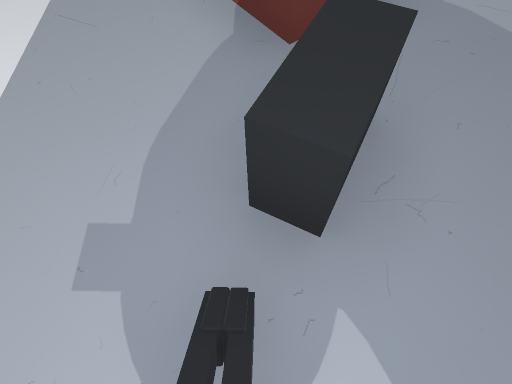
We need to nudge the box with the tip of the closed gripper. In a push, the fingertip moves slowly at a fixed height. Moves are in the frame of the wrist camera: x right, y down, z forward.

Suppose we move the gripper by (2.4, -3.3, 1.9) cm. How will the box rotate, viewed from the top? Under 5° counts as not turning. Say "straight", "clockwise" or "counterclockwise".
straight

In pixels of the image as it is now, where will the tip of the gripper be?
(296, 203)

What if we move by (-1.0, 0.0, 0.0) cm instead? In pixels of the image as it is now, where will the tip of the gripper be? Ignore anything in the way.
(200, 303)
